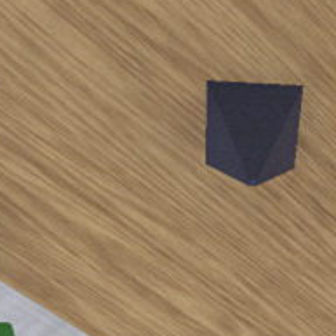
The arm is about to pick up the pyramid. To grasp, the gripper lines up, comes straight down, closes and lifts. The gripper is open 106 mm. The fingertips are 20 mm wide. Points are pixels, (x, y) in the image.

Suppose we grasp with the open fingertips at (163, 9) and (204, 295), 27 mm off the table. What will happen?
The fingers miss it, and close on air.
